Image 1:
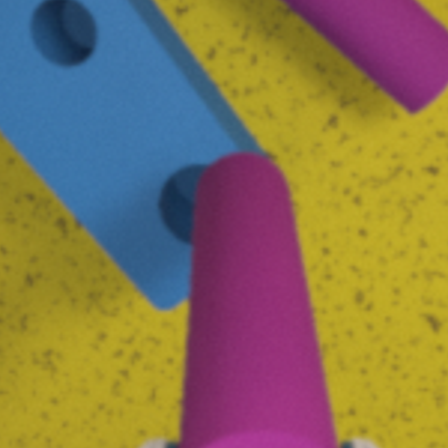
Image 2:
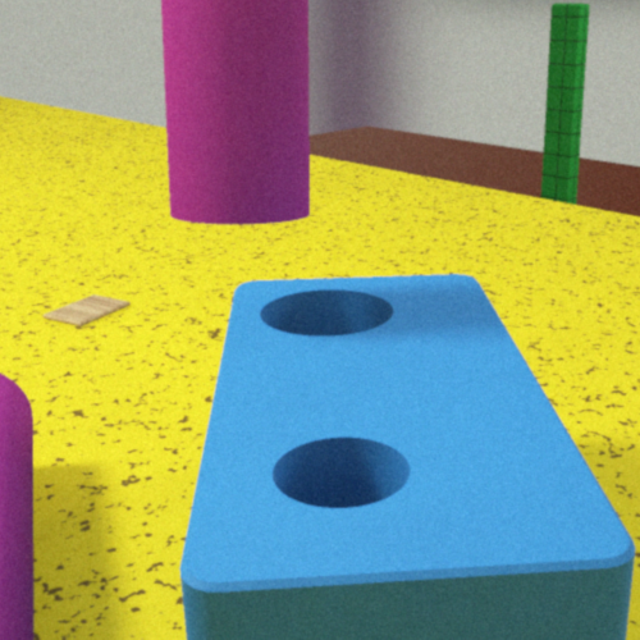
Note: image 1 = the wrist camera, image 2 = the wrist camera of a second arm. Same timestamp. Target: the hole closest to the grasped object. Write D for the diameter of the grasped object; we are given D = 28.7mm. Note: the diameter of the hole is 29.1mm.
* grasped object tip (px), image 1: [243, 197]
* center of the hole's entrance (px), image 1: [202, 206]
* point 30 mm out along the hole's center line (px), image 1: [195, 237]
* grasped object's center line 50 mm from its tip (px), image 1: [247, 275]
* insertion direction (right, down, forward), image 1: [0.00, -0.46, 0.89]
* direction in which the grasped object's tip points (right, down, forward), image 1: [-0.04, -0.55, 0.84]
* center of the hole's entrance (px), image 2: [327, 311]
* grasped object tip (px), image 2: [240, 214]
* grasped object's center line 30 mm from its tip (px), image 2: [237, 65]
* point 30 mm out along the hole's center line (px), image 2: [323, 175]
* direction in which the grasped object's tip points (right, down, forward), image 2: [-0.01, 0.97, 0.23]
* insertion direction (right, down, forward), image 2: [0.00, 0.94, 0.34]
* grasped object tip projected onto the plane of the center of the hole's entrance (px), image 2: [246, 313]
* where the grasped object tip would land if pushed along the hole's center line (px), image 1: [244, 177]
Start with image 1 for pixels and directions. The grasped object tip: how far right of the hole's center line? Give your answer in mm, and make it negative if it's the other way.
12.6
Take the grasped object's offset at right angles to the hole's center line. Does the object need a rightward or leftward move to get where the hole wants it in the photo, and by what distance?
Leftward, 12.6 mm
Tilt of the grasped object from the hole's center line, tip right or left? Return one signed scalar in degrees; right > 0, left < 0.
-3
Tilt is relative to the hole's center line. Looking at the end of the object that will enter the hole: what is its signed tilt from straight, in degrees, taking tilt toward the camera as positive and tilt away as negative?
5°
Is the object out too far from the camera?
No
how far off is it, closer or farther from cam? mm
closer, 12.0 mm
